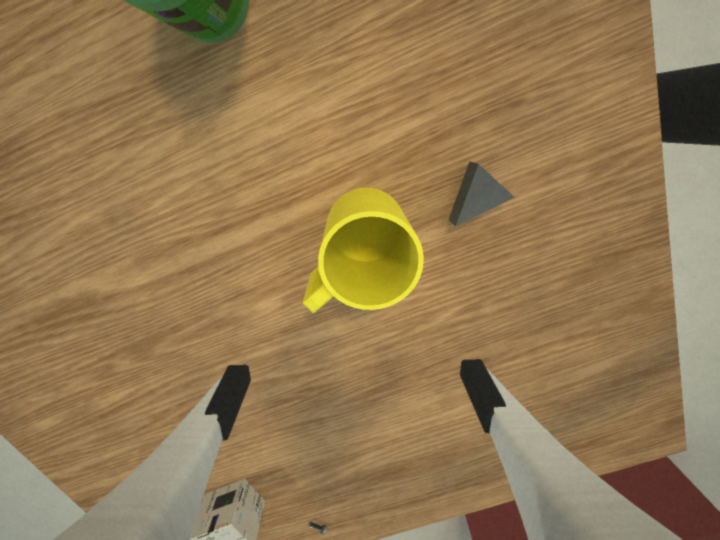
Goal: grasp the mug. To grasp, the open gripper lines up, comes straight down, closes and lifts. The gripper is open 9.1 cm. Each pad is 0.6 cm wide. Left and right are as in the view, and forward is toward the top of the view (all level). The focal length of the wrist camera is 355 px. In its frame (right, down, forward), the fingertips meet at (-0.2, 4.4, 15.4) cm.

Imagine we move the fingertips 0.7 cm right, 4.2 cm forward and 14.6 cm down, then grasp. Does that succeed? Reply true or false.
false

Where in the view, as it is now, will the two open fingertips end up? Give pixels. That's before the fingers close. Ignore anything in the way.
(303, 205) and (421, 203)

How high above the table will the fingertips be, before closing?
5.7 cm

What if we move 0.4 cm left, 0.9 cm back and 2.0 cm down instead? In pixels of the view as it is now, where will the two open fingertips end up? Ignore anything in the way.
(254, 362) and (438, 358)

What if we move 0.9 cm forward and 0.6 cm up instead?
(242, 365) and (465, 360)

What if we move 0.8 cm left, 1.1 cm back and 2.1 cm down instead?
(248, 364) and (430, 360)

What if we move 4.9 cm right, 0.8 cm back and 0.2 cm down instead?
(363, 383) and (564, 378)

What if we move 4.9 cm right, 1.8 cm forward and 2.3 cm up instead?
(365, 371) and (619, 364)

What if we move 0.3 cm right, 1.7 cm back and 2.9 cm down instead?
(273, 362) and (446, 358)

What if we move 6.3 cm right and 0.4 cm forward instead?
(397, 362) and (606, 357)
